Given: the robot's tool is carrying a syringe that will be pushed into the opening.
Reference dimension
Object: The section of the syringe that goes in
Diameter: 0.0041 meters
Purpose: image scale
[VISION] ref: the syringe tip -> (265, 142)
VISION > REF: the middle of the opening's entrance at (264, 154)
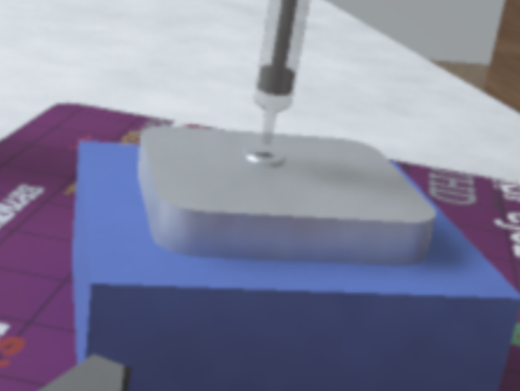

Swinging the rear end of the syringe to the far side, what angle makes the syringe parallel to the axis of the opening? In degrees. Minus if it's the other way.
+5
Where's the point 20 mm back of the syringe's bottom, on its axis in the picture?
(276, 80)
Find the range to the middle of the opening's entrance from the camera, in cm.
29.7 cm
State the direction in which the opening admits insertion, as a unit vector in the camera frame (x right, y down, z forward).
[-0.13, 0.91, 0.40]
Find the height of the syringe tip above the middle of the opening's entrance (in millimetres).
4.7
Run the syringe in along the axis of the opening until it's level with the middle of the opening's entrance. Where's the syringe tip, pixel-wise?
(263, 157)
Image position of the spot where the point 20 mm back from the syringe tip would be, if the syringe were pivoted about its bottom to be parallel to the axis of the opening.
(275, 78)
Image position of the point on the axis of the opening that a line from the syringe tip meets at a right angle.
(267, 140)
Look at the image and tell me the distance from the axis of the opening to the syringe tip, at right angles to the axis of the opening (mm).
2.5
